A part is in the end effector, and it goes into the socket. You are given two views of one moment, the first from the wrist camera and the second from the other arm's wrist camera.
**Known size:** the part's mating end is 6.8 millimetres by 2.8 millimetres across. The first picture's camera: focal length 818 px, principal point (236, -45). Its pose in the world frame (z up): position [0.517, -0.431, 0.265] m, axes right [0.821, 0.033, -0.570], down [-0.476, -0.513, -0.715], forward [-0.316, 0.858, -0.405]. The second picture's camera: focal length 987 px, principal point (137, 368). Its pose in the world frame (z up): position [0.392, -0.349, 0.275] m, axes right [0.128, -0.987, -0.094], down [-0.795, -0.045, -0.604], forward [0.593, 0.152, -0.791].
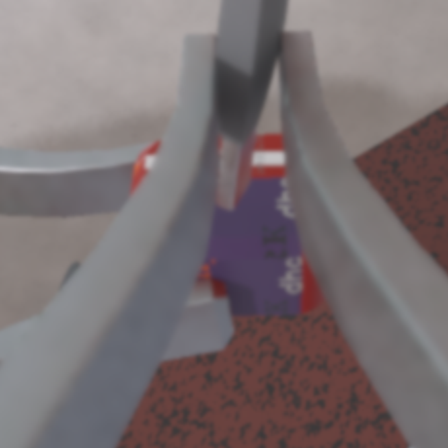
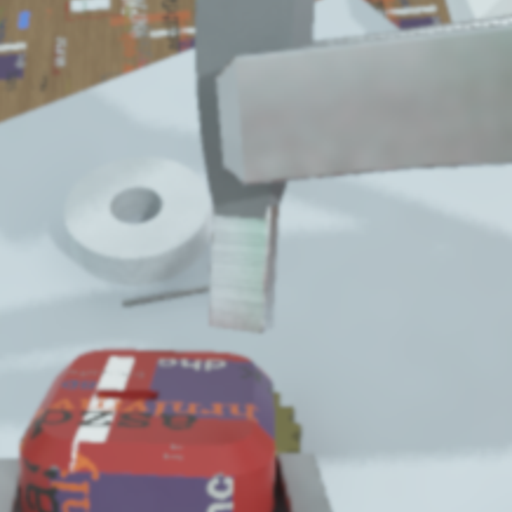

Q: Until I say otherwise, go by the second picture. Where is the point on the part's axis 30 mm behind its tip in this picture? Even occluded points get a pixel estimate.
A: (253, 41)

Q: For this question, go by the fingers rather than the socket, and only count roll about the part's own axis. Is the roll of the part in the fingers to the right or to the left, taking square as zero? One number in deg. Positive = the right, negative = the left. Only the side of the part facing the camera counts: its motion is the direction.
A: -25.5

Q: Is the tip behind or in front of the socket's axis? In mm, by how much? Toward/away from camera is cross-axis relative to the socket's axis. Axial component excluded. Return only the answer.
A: behind, 1 mm

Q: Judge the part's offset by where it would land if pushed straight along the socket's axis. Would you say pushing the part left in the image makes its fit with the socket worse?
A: No

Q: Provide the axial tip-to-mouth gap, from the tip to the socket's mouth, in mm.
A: 7 mm

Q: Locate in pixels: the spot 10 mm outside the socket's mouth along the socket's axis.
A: (125, 308)

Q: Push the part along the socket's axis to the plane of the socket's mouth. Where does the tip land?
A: (238, 391)

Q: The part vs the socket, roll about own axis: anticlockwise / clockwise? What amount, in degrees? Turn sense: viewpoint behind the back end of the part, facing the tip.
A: clockwise, 25.4°

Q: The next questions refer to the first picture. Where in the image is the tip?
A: (233, 193)

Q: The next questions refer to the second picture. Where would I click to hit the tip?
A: (240, 327)

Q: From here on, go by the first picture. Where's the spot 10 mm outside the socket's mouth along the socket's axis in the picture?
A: (218, 123)

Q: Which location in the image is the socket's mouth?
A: (221, 168)

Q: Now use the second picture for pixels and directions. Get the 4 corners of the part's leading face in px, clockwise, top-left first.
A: (206, 326), (218, 322), (274, 329), (263, 333)

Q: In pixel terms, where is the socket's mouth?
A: (127, 394)

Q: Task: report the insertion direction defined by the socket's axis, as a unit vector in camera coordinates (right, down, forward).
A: [0.01, 0.94, 0.34]

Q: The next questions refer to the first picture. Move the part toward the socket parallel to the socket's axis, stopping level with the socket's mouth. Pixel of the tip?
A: (235, 227)

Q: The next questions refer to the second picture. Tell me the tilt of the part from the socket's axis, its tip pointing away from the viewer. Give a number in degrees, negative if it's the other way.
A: -6.6

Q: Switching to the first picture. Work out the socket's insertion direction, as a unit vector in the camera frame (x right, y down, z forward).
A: [0.03, 0.86, 0.51]
